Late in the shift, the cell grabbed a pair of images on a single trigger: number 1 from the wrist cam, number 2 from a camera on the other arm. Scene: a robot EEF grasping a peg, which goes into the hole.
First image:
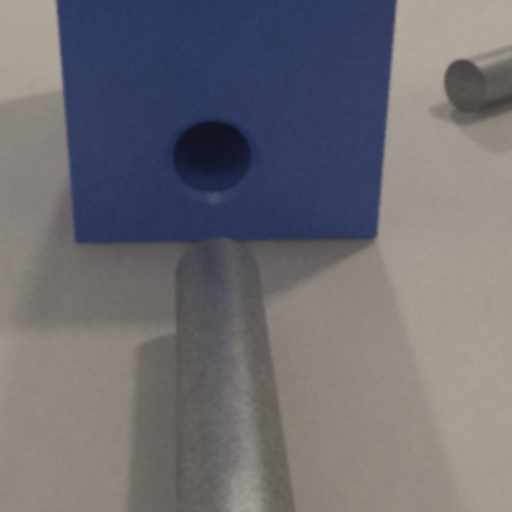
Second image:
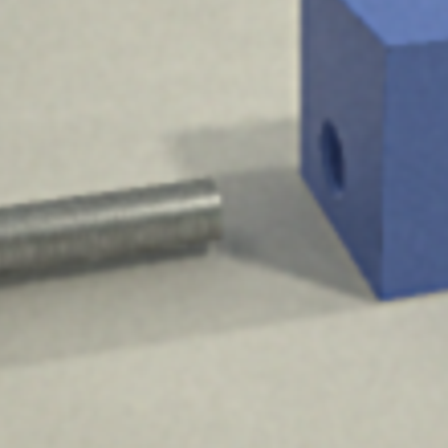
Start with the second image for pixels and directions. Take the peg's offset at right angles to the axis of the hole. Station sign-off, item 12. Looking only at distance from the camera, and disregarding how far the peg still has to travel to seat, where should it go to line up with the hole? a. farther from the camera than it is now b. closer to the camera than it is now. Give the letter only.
b
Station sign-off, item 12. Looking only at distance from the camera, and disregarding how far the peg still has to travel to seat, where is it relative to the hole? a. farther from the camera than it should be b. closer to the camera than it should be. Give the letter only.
a
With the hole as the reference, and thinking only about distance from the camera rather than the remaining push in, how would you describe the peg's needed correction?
Closer to the camera
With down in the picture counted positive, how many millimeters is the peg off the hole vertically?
5.9 mm
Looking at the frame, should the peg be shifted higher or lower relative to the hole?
Higher
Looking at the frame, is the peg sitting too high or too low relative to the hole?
Too low
